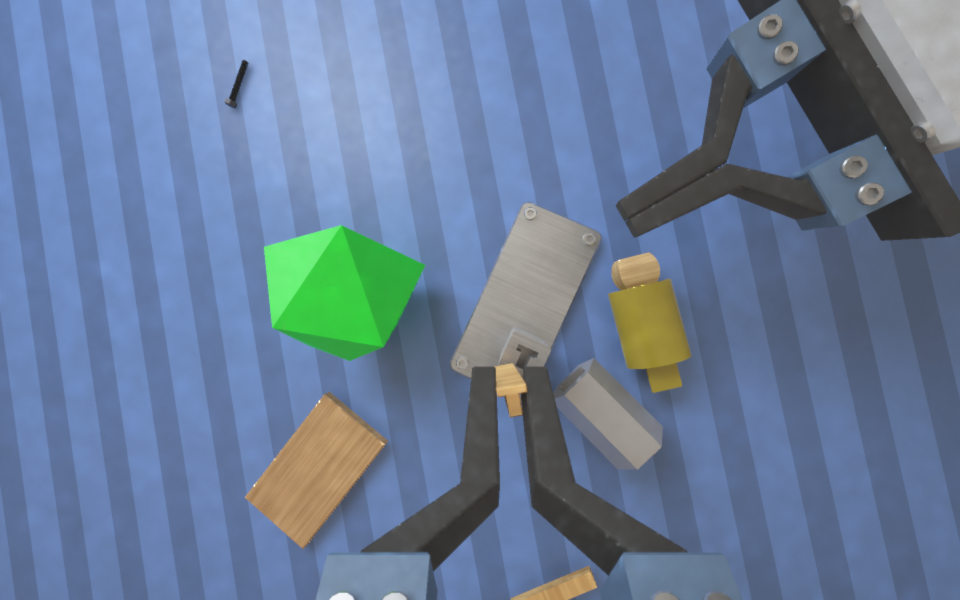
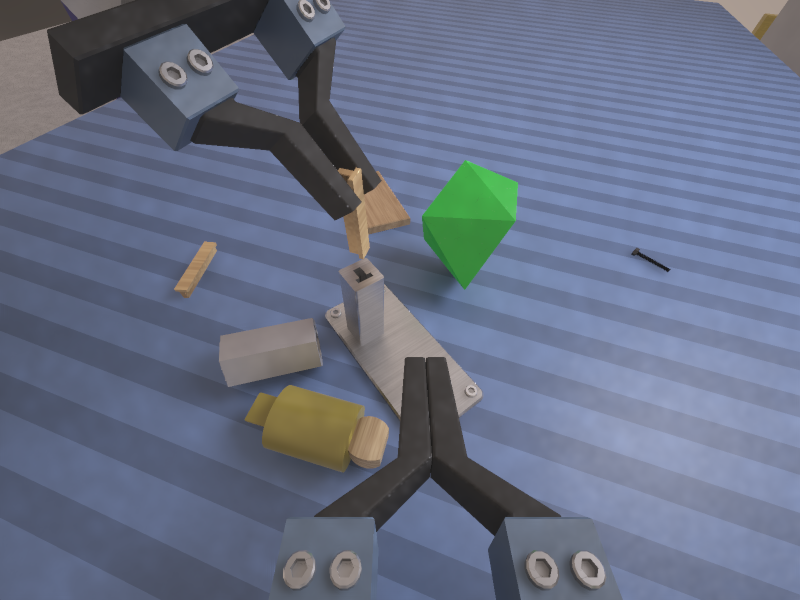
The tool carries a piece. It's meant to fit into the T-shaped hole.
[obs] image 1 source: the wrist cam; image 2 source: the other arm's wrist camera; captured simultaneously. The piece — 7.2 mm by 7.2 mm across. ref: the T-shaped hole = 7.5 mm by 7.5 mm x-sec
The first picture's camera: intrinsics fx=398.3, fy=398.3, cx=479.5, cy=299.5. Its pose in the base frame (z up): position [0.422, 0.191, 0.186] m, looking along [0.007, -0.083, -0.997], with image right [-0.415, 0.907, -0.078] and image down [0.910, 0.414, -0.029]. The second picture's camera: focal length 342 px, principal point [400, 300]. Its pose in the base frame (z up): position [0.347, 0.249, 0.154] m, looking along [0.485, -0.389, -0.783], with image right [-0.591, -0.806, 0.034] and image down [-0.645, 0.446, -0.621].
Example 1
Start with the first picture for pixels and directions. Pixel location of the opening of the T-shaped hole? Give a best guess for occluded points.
[524, 358]
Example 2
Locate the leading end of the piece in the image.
[504, 375]
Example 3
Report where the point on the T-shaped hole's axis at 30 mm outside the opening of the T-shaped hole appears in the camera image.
[527, 371]
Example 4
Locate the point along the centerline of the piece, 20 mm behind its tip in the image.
[508, 386]
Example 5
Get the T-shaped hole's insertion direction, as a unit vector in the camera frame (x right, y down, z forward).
[0.08, 0.03, 1.00]
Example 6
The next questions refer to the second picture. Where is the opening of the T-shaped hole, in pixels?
[361, 274]
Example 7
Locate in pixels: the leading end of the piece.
[359, 251]
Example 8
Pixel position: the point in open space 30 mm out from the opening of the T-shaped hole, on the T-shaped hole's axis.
[356, 216]
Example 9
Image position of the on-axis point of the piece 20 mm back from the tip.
[353, 216]
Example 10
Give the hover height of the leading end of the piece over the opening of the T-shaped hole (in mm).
5
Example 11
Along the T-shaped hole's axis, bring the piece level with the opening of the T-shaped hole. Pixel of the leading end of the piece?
[359, 259]
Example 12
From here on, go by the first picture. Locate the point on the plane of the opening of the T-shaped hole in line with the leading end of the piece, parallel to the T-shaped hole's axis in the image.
[504, 373]
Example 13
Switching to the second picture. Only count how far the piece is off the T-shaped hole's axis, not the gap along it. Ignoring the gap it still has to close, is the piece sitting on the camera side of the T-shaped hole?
No
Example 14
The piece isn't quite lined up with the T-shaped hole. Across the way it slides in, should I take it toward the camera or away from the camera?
toward
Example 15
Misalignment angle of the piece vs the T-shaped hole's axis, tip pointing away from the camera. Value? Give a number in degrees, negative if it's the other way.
4
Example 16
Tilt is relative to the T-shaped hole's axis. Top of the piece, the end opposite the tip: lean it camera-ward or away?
Away
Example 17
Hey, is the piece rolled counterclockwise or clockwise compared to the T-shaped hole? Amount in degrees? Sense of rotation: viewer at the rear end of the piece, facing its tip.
35 degrees counterclockwise
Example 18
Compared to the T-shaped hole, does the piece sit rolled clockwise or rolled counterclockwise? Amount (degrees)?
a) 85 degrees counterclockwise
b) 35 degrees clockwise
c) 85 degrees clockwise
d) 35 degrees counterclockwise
d
